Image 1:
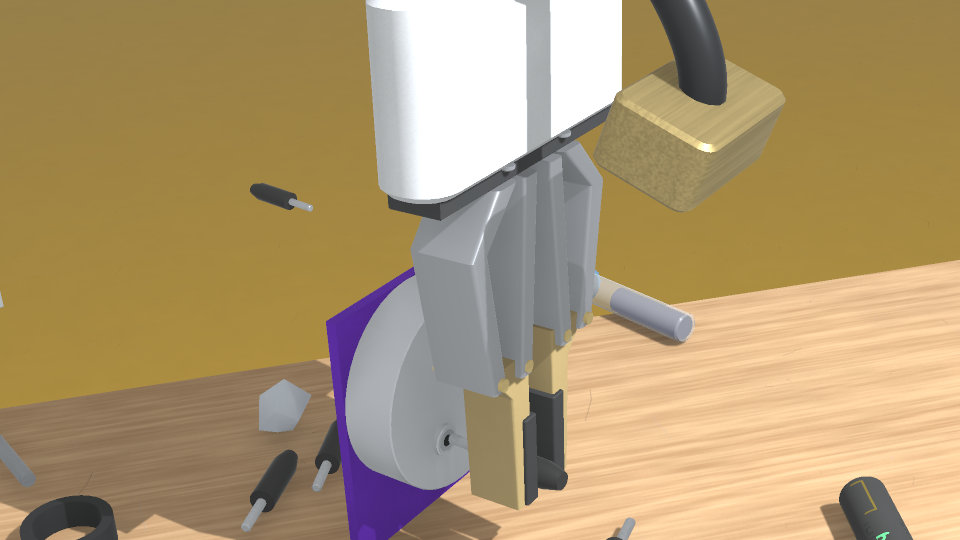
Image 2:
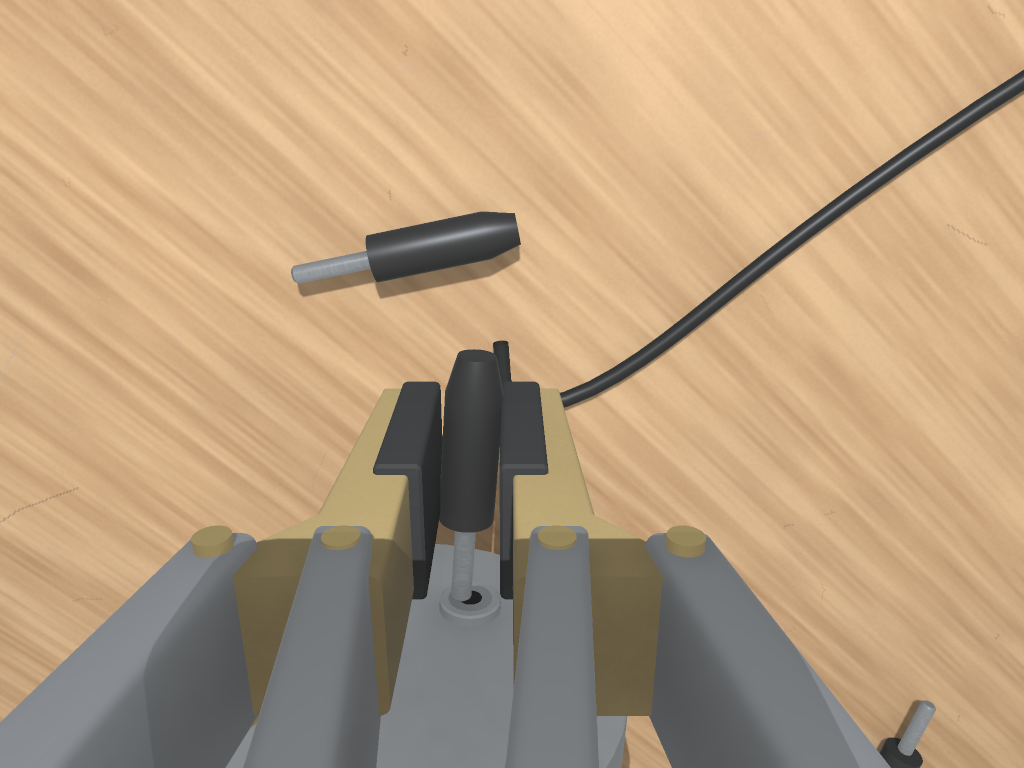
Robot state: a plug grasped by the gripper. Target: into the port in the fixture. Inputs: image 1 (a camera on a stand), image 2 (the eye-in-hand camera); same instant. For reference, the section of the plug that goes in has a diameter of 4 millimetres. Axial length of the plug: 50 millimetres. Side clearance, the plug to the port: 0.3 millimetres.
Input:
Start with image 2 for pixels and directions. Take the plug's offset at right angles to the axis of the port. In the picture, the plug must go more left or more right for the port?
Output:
More right
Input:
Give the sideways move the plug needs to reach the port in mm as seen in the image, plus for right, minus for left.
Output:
+1.8 mm
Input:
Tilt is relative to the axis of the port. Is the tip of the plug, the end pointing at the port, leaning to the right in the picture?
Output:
No
